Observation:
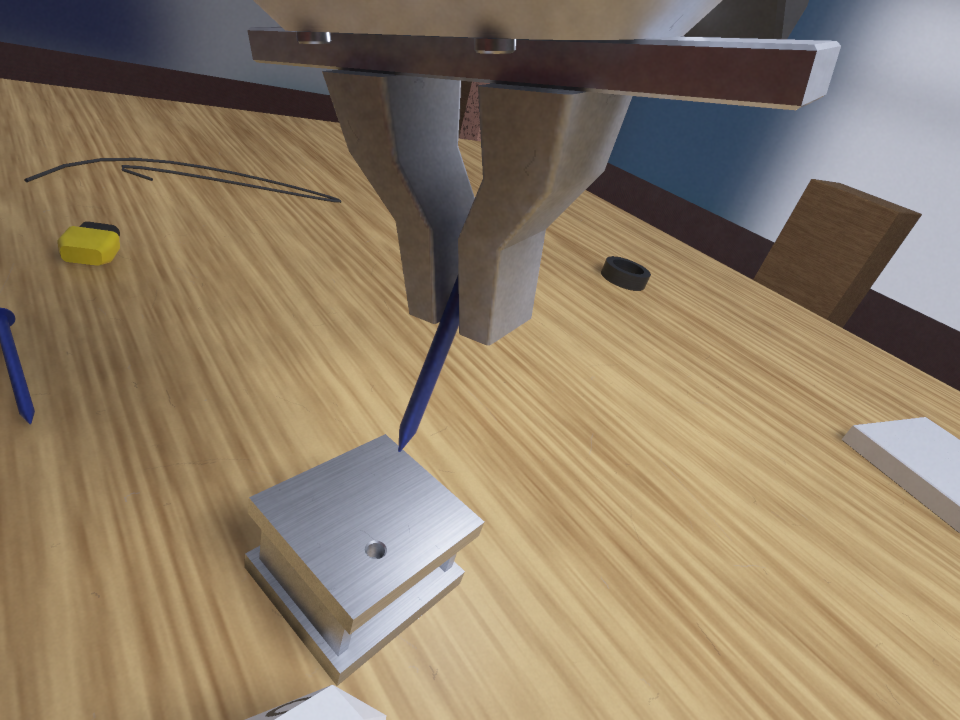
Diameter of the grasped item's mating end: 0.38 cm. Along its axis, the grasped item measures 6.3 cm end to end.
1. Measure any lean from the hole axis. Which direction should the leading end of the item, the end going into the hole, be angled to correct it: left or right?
right
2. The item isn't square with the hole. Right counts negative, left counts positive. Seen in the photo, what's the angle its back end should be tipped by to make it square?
6°
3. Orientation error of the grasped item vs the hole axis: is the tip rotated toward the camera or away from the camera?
Toward
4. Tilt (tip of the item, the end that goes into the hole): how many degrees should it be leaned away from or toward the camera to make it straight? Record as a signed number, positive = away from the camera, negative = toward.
12°
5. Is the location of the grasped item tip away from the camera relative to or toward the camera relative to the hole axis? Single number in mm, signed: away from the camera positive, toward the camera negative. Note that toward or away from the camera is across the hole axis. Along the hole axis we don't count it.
0.0
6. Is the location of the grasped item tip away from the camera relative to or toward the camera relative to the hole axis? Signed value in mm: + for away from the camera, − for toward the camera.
0.0
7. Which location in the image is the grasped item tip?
[399, 451]
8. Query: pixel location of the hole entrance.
[375, 549]
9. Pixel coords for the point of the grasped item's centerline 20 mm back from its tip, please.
[431, 369]
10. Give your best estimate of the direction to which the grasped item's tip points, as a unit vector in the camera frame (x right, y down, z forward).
[-0.37, 0.87, 0.32]
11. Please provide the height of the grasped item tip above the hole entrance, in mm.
32.5 mm
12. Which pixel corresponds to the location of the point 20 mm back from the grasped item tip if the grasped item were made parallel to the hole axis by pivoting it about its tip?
[418, 375]
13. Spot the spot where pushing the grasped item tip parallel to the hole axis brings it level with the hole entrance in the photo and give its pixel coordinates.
[374, 549]
